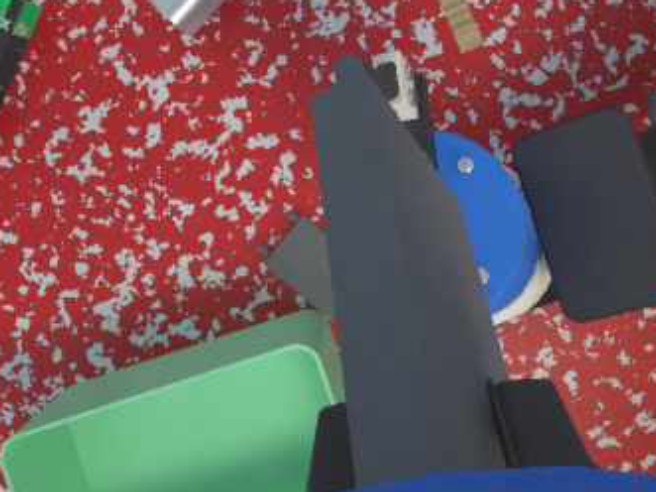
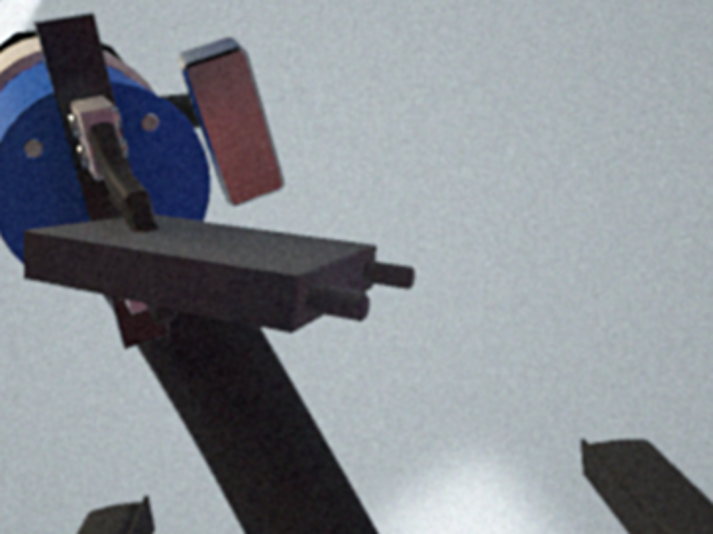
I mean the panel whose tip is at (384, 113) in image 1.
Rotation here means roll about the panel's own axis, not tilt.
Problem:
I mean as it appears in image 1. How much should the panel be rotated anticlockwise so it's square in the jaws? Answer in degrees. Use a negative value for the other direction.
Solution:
-19

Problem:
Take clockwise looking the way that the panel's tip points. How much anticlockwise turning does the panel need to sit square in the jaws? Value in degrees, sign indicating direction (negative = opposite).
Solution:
-19
